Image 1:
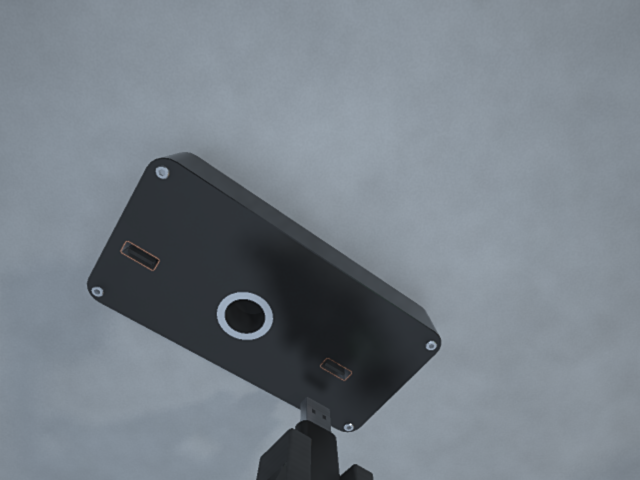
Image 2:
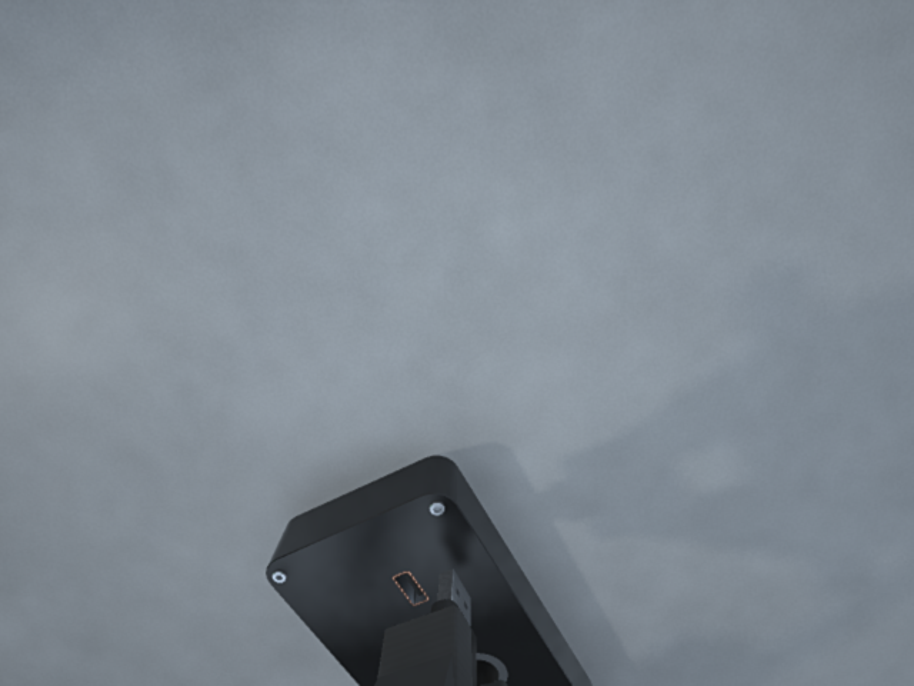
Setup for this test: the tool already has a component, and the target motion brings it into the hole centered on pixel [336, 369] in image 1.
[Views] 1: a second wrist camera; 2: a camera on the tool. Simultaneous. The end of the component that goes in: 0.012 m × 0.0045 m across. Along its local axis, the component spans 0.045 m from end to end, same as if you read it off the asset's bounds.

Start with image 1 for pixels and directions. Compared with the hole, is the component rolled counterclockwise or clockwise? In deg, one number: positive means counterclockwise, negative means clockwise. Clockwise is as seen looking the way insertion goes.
-3

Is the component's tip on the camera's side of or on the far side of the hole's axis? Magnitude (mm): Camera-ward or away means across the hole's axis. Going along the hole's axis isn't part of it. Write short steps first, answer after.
Image 1: tip at [315, 405], hole at [336, 369]
Image 2: tip at [455, 585], hole at [410, 588]
Let g be the gap along the axis, d the offset away from image 1's camera, and s the offset to the right in image 1
s ≈ -9.0 mm
In image 1 it looks 13.6 mm out along the axis: 0.67 g + 0.74 d + 0.03 s = 13.6
In image 2 it looks -1.7 mm out along the axis: 0.74 g - 0.63 d - 0.21 s = -1.7
Solving: g = 6.3 mm, d = 13.1 mm
So: far side, 13.1 mm
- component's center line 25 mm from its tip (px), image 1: [316, 466]
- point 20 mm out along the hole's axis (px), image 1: [338, 409]
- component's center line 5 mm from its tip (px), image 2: [454, 599]
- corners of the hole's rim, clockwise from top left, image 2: [393, 577], [407, 571], [428, 599], [413, 604]
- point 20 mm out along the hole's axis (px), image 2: [404, 650]
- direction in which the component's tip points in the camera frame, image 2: [0.03, -0.32, 0.95]
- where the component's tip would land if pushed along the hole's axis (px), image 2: [455, 568]
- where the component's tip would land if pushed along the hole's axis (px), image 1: [315, 394]
